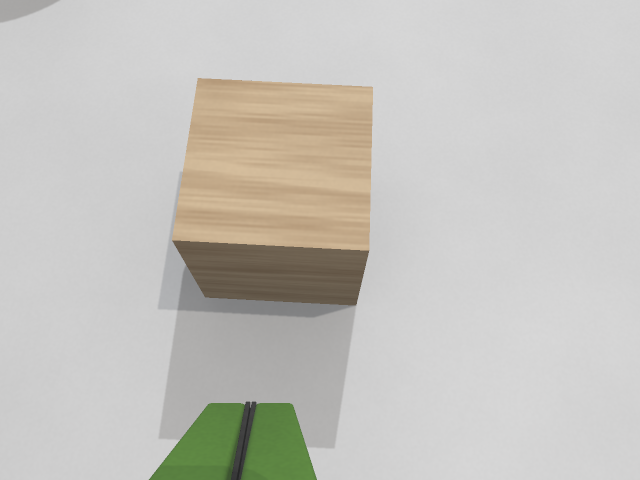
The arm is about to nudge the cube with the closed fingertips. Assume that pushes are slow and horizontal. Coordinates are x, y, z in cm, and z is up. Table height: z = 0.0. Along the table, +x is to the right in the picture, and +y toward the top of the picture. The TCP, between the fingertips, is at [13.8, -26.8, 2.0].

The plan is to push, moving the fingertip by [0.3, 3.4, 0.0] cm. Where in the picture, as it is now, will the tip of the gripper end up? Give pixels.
[274, 222]

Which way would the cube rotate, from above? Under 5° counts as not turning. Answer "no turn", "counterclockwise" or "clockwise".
no turn
